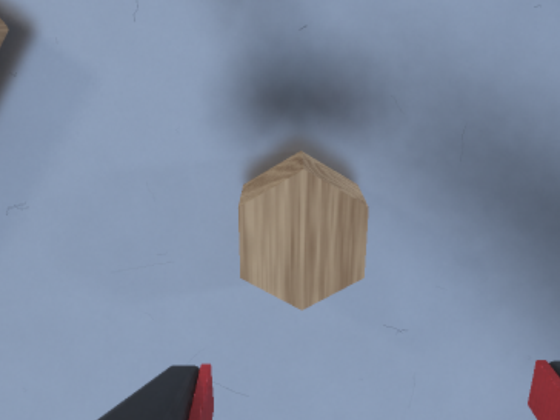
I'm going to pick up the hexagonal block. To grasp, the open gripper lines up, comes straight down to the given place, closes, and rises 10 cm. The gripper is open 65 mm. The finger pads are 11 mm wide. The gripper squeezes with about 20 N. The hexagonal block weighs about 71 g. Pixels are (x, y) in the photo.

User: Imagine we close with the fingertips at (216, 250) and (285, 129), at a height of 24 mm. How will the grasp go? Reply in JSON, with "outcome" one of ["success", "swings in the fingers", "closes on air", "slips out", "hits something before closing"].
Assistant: {"outcome": "slips out"}
